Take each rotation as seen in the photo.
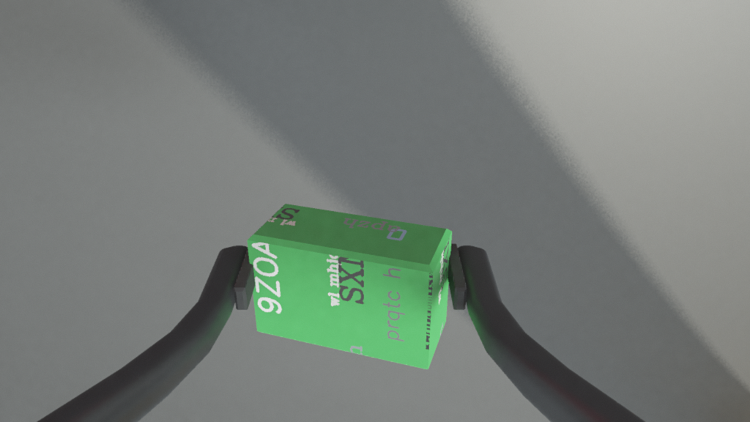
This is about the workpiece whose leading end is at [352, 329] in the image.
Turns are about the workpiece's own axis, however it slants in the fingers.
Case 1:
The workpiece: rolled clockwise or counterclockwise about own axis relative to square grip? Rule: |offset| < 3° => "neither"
Clockwise
